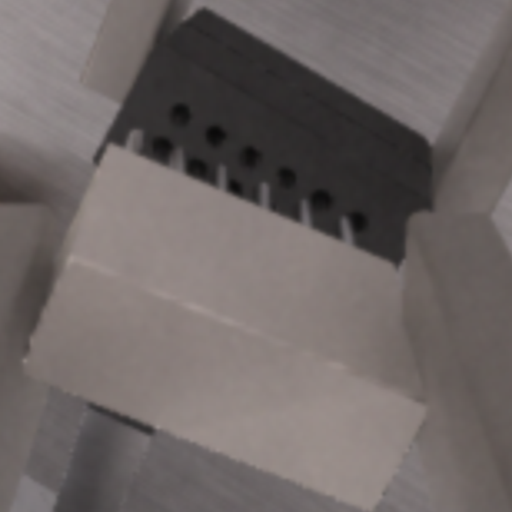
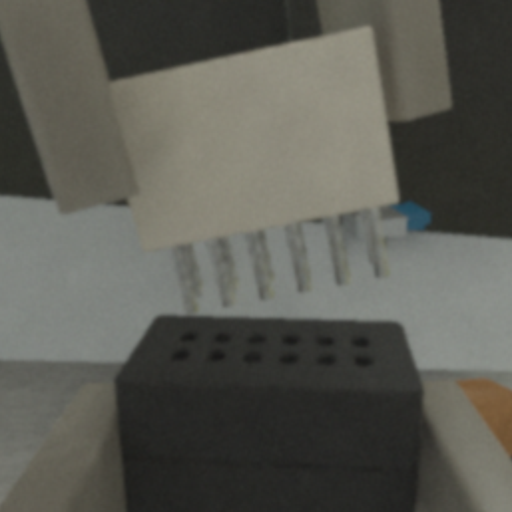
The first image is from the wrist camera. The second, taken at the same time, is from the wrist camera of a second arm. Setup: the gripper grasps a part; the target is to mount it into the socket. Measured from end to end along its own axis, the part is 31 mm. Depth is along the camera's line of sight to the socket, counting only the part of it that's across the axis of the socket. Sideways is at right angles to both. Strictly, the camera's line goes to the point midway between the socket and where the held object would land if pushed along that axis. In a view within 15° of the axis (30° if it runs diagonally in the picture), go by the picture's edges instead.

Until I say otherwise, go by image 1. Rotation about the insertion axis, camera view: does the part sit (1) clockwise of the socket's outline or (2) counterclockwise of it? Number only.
2

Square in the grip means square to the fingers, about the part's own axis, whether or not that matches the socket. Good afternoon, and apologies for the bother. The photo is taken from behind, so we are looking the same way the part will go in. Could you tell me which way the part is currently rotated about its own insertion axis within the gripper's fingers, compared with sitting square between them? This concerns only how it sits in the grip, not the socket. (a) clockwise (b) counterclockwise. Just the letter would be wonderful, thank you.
a

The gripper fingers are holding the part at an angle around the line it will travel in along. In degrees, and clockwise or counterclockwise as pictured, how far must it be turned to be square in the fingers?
23 degrees, counterclockwise

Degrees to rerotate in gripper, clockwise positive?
-23°

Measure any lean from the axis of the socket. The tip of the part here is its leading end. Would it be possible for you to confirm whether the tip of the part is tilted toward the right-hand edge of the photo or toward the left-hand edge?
It is tilted toward the left-hand edge.

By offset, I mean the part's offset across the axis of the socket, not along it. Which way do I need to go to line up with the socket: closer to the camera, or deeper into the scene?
Deeper into the scene.

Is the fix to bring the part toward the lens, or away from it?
Away from the lens, 1.5 mm.

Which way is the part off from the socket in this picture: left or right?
left

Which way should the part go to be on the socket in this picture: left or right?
right

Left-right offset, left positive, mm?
2.0 mm
